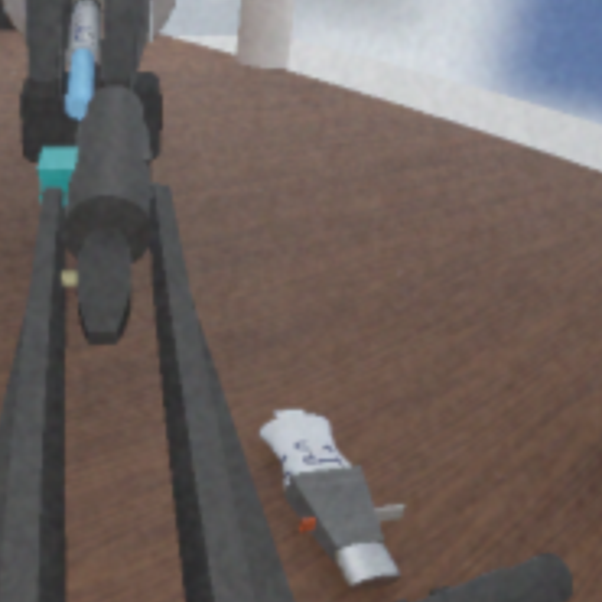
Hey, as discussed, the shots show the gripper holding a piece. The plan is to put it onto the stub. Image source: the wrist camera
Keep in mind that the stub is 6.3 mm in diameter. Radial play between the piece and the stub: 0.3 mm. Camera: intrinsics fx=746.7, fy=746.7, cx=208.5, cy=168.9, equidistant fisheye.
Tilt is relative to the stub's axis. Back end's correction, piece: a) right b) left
a
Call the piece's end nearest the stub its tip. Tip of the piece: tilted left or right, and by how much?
Right by 2°
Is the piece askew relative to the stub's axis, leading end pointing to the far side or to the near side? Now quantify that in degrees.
1 degree to the near side
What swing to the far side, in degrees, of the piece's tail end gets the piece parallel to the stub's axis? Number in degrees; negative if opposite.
-1
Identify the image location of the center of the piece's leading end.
(114, 111)
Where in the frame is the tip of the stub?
(79, 108)
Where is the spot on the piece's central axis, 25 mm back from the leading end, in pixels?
(111, 162)
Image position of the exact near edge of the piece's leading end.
(115, 85)
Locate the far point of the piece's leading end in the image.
(113, 137)
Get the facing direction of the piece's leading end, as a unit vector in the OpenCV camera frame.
[-0.09, -0.48, 0.87]
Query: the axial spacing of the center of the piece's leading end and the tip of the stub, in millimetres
2.9
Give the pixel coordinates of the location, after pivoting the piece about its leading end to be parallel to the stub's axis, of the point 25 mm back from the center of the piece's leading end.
(116, 160)
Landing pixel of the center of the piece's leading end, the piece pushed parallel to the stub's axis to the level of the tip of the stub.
(114, 106)
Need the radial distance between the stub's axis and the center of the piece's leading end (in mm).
8.3
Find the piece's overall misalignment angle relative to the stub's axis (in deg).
3
